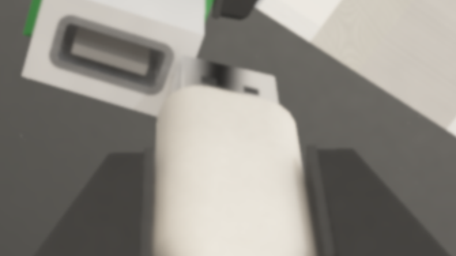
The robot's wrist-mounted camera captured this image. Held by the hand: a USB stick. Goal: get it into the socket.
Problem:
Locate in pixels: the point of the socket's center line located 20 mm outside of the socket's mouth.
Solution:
[98, 133]
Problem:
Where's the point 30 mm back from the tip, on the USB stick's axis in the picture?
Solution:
[231, 212]
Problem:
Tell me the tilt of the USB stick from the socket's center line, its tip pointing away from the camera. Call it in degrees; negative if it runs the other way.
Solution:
0
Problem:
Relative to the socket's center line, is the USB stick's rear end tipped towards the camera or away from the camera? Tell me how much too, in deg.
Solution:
0°
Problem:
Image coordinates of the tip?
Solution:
[223, 80]
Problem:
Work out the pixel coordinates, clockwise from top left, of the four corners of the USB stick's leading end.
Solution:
[180, 53], [275, 75], [264, 107], [171, 85]
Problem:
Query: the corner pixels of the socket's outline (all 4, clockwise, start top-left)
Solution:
[67, 21], [166, 52], [154, 88], [56, 59]
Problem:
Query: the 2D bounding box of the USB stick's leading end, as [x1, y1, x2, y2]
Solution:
[171, 53, 275, 107]
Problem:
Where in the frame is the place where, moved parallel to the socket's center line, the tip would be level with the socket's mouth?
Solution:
[223, 77]
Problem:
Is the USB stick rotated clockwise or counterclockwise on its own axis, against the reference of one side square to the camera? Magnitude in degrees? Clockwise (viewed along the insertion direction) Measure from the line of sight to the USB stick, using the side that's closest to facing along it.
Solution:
clockwise, 19°
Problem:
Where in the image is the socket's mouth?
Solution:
[111, 55]
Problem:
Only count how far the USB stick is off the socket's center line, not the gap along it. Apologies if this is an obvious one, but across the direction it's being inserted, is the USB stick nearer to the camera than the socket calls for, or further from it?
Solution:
further
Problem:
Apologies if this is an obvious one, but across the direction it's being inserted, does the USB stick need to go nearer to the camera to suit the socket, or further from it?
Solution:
nearer
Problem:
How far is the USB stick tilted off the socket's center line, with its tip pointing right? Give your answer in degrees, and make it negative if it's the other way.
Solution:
-2
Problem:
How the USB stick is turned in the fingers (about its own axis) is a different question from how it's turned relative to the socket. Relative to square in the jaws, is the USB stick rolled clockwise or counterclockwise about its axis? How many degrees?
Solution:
clockwise, 16°
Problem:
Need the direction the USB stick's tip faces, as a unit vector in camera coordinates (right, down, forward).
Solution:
[0.04, -0.58, 0.81]
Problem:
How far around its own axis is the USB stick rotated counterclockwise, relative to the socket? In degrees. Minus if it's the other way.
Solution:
3
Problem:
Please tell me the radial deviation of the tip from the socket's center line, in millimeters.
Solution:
14 mm
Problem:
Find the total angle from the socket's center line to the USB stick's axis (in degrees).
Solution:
2°
